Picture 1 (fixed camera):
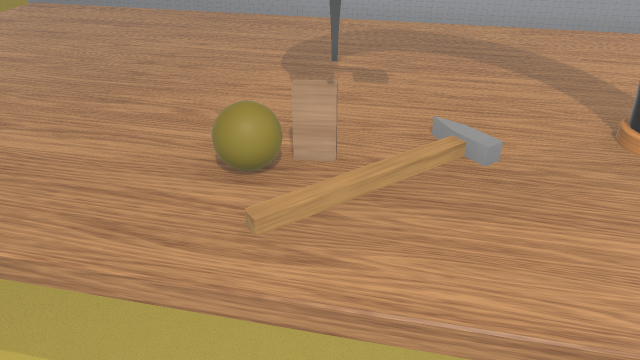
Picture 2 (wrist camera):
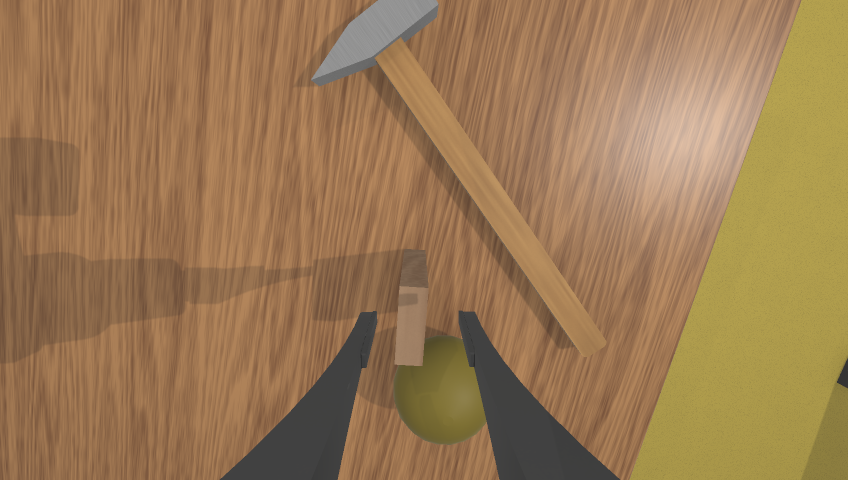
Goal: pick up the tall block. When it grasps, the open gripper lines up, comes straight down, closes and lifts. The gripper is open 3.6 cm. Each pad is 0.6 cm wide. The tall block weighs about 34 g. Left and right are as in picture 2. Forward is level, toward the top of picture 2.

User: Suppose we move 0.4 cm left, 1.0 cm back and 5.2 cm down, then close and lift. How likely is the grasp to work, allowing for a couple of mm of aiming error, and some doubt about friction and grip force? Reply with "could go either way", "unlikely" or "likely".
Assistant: likely
